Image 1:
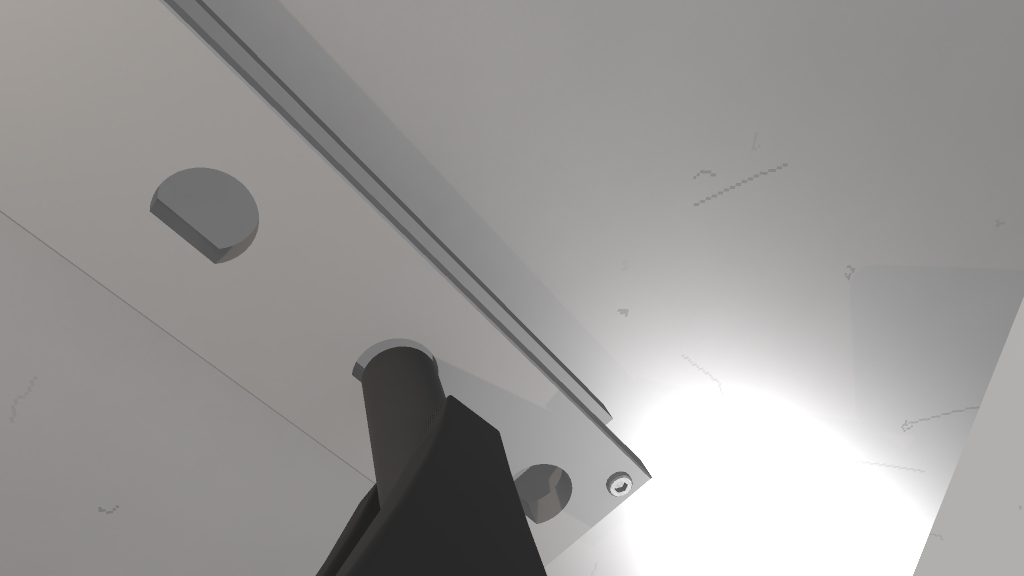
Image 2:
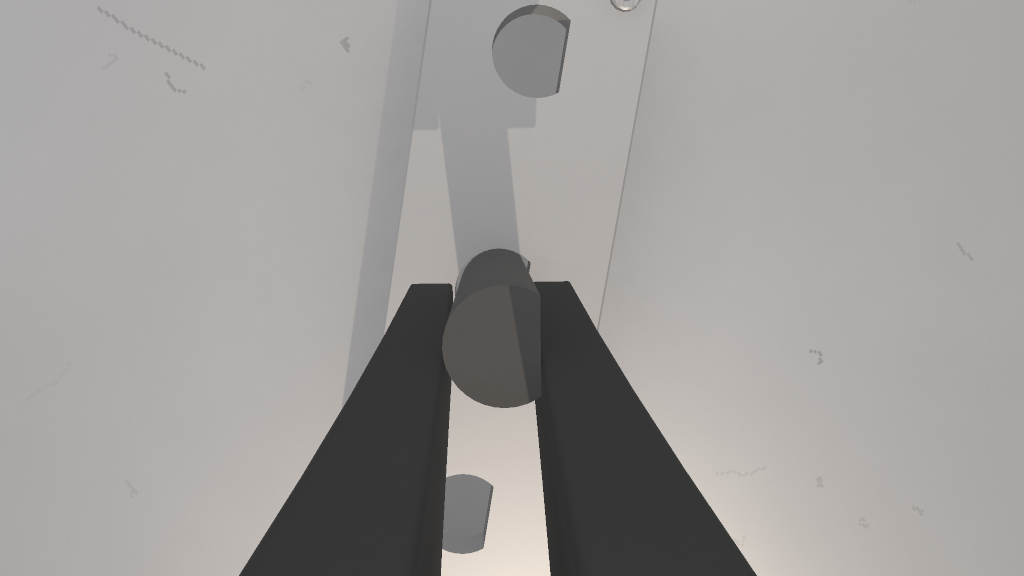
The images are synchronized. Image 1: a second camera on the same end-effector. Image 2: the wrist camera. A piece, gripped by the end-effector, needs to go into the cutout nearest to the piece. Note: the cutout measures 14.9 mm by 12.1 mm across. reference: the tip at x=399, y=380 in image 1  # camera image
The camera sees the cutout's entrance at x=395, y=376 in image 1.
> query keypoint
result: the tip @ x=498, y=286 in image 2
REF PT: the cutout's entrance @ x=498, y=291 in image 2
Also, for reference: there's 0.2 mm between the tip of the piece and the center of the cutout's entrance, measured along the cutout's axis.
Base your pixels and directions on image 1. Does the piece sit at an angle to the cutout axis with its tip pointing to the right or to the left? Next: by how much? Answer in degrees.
0°
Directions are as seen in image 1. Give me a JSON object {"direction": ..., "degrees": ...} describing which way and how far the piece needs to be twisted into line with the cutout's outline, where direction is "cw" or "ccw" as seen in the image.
{"direction": "cw", "degrees": 10}
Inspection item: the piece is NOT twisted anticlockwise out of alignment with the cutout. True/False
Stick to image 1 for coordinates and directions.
False
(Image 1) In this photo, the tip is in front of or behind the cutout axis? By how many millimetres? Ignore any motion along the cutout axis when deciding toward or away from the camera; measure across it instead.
0.7 mm behind
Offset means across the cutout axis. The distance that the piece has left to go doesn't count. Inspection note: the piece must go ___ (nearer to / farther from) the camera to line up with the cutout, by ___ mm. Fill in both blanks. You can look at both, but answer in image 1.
Nearer to, 0.7 mm
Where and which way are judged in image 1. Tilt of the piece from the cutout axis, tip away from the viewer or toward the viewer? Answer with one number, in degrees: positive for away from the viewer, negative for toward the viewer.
0
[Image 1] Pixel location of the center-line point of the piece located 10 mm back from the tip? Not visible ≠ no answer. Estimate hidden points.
x=407, y=411
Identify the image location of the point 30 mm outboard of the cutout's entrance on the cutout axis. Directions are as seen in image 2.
x=503, y=322
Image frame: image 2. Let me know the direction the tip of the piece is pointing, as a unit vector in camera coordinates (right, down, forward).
[-0.03, -0.13, 0.99]
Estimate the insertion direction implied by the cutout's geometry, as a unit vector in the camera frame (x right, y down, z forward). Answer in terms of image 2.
[-0.04, -0.13, 0.99]
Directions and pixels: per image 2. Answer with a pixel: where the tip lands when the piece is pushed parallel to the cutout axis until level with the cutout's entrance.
x=498, y=286
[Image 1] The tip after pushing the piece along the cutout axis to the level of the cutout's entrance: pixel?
x=399, y=379
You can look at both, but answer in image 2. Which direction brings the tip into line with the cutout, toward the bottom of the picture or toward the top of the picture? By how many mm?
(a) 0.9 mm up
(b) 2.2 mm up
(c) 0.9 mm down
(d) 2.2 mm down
c
